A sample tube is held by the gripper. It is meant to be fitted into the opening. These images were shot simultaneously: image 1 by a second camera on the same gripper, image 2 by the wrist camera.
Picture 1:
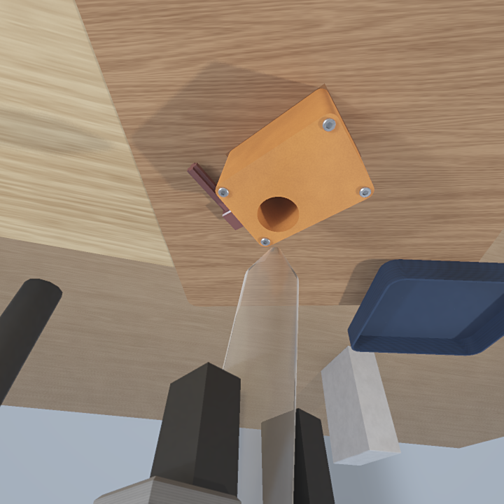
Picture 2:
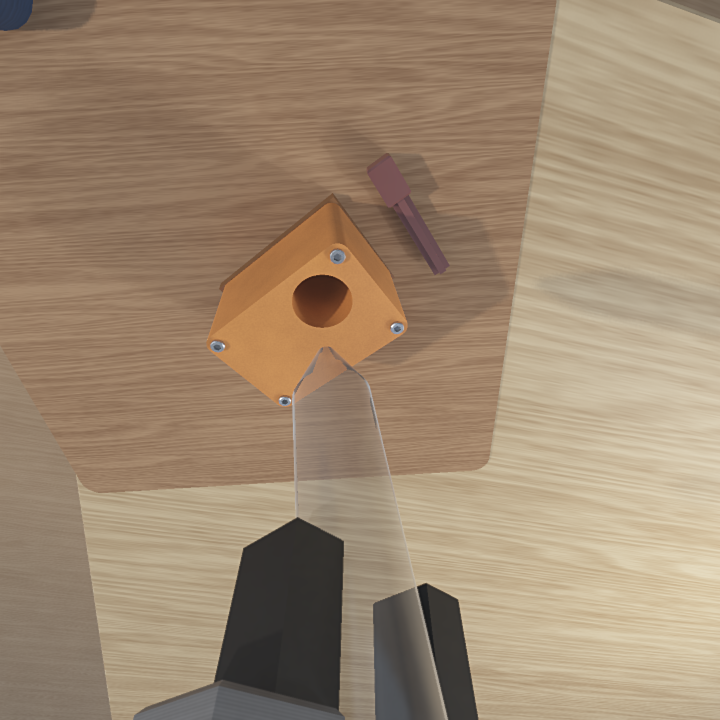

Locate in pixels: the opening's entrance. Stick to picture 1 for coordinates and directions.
(278, 215)

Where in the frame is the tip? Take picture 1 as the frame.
(275, 251)

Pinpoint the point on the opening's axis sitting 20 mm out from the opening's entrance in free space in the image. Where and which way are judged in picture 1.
(277, 233)

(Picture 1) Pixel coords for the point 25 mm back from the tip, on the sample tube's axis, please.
(271, 282)

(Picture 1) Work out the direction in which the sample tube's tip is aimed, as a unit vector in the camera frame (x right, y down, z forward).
[0.14, -0.61, 0.78]

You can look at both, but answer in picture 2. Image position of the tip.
(326, 353)

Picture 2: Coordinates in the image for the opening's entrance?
(322, 302)

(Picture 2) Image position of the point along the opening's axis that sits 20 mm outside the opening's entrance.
(323, 325)

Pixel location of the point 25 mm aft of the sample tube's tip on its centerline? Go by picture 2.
(332, 398)

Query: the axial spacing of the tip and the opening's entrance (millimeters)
38.5

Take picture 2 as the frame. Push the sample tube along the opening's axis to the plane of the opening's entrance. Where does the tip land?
(323, 303)

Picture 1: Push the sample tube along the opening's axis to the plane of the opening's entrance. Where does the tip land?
(277, 214)

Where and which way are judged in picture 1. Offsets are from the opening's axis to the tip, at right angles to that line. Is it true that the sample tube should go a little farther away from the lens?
Yes

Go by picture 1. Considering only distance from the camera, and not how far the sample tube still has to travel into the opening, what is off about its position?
It is too close to the camera

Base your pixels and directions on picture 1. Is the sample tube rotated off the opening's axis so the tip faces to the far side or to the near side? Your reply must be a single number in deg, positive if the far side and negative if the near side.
3

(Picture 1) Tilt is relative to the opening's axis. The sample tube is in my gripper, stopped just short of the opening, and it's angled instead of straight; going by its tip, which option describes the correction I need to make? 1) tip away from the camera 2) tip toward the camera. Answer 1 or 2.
2
